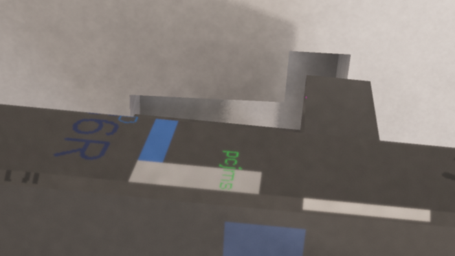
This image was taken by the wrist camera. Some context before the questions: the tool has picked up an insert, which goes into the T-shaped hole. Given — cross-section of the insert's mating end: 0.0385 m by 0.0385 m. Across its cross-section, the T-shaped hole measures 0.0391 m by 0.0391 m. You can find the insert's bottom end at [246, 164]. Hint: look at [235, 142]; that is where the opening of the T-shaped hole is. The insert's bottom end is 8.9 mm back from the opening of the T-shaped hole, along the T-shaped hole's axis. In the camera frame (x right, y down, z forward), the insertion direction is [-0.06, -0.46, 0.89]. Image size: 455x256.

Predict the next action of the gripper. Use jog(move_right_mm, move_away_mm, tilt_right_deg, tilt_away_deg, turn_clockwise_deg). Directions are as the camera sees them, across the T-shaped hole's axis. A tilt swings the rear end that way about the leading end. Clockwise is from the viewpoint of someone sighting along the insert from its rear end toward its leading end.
jog(-1.9, 1.1, 6, 0, 0)
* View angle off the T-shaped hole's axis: 33 degrees
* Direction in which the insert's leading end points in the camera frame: [0.04, -0.45, 0.89]
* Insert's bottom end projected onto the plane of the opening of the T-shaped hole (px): [246, 137]
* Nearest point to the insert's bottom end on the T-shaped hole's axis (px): [234, 169]
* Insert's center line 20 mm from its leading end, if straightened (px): [245, 240]
